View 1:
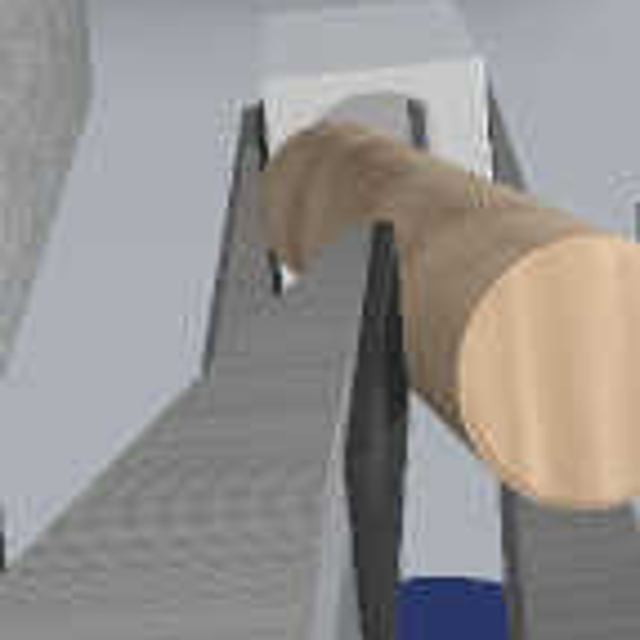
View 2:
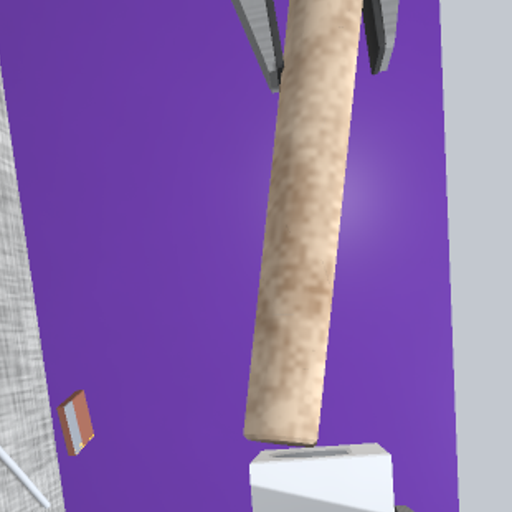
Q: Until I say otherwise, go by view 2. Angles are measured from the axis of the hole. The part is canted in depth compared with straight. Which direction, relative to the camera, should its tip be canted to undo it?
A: Away from the camera
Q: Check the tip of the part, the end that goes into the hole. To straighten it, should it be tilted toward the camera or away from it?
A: Away from it
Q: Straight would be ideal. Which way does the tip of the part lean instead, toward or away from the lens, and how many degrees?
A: Toward the lens, 7°
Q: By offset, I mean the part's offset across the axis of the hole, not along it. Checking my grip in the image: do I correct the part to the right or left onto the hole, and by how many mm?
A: Right, 6 mm
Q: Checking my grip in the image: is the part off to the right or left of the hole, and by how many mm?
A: Left, 6 mm
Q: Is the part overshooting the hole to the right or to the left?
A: left
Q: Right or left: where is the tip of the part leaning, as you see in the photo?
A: left
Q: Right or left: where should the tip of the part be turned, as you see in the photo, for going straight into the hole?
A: right
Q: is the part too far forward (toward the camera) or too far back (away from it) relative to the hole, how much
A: too far forward, 2 mm
